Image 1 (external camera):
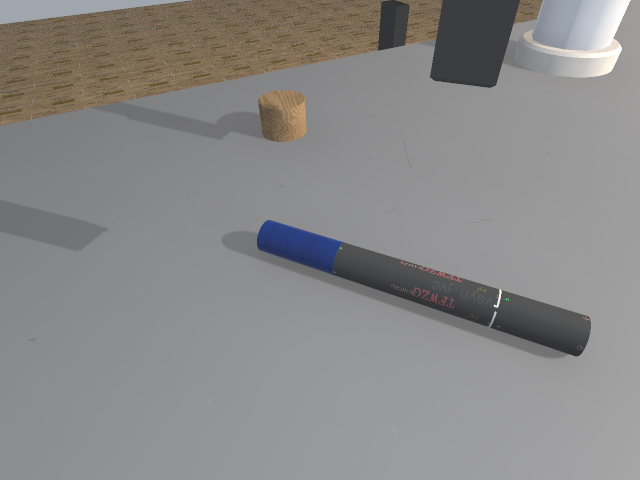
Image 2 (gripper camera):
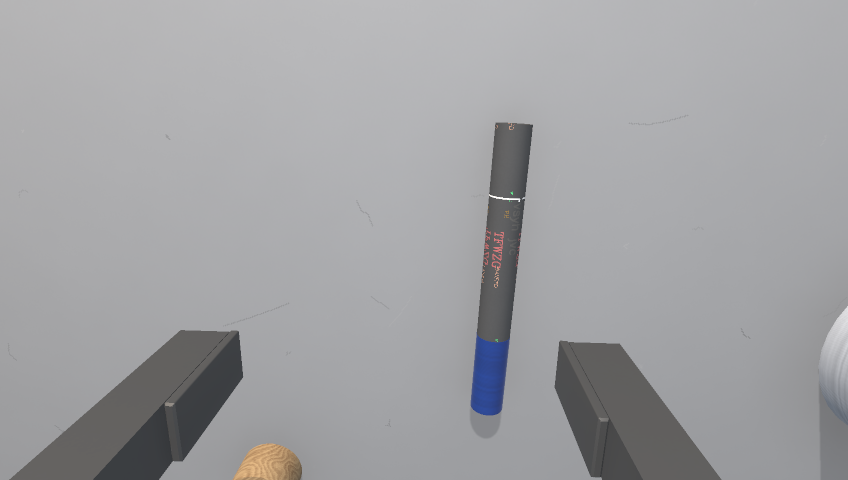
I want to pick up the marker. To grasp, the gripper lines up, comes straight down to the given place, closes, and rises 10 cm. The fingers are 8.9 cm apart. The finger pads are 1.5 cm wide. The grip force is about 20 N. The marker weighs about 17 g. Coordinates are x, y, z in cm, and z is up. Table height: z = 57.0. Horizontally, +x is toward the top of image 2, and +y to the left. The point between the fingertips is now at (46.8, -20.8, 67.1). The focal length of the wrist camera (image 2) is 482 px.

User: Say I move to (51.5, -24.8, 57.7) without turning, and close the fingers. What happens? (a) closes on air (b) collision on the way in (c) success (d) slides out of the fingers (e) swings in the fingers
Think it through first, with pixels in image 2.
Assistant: Open fingertips: (402, 153) and (605, 157)
Their height above the table: 0.7 cm
Way in: clear.
The fingers overlap it by 0.9 cm from their tips.
Width at the pads: 1.5 cm
Once gripped, the pads press on it head-on.
Weight: about 17 g
Center of mass: (498, 277), 5.6 cm horizontally from the middle of where it's gripped
The pads can hold that.
Answer: c
